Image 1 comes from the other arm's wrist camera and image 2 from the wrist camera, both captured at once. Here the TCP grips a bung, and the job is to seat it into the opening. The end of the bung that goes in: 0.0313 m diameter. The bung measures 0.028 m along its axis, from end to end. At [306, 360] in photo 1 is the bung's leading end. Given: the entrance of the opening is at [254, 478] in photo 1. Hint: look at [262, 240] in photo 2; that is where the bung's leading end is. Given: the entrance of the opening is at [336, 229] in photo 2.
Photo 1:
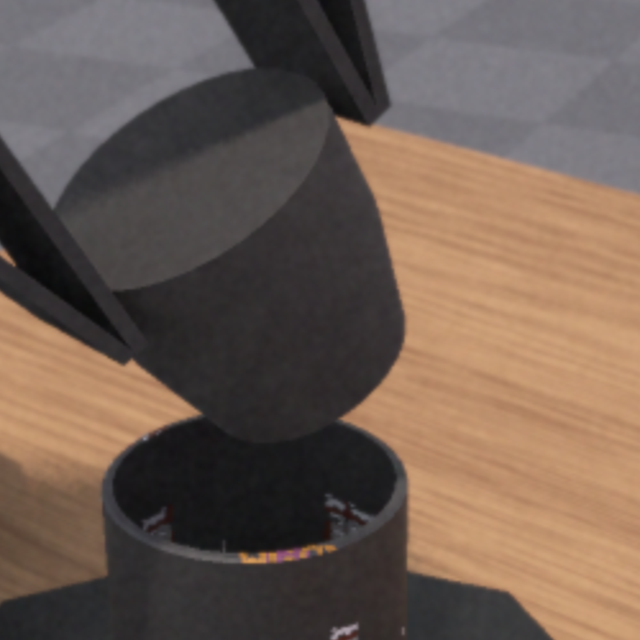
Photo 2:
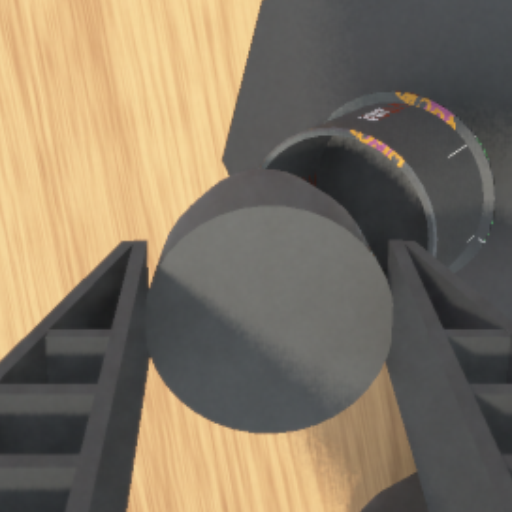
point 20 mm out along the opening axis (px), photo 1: [248, 317]
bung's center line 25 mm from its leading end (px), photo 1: [199, 198]
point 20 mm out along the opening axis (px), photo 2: [284, 263]
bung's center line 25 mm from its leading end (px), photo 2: [268, 312]
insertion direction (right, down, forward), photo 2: [0.48, -0.15, 0.86]
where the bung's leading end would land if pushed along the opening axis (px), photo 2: [294, 221]
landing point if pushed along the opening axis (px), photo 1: [308, 457]

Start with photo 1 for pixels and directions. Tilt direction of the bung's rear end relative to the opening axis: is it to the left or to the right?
left

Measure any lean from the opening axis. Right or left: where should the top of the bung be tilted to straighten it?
right

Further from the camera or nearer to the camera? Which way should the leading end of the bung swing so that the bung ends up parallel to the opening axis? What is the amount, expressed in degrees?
nearer, 14.0°

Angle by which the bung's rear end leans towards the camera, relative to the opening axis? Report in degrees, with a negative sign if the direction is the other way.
14.0

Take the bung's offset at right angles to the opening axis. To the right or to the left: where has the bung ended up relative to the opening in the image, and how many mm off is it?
To the right, 6 mm

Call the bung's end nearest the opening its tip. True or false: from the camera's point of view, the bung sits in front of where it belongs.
False

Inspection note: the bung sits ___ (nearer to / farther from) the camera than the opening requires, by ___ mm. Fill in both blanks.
Farther from, 4 mm

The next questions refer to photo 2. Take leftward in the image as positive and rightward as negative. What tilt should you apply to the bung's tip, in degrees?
-28.5°
